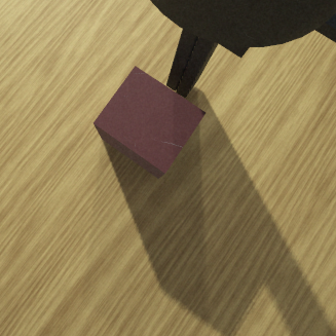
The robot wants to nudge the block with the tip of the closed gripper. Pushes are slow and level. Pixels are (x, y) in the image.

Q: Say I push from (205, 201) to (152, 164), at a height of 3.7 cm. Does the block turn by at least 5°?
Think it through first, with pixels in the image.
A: In the image, it goes mostly left.
The center of mass is at (147, 127). Projected to the push's height, it's at (148, 122).
The push's line passes below the center of mass.
Pushing left, below the center of mass, turns it clockwise.
Answer: Yes
